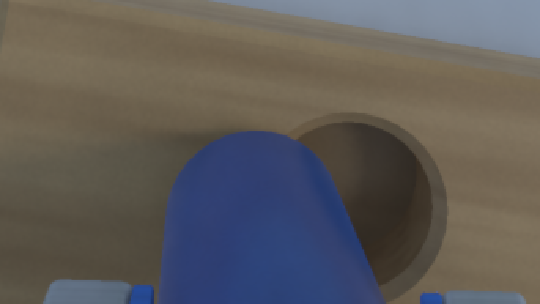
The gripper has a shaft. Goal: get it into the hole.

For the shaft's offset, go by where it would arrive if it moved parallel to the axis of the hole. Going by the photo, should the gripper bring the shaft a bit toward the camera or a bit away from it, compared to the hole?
A bit away from the camera, 1.3 mm.
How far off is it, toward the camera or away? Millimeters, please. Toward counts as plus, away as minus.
+1.3 mm
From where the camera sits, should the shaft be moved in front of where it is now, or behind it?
behind
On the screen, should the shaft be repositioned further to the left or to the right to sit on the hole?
It should be repositioned further to the right.
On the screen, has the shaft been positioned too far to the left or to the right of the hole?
It has been positioned too far to the left.
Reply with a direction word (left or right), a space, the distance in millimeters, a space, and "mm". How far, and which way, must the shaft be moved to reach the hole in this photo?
right 14.4 mm
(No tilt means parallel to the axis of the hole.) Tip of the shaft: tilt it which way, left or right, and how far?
4° to the right
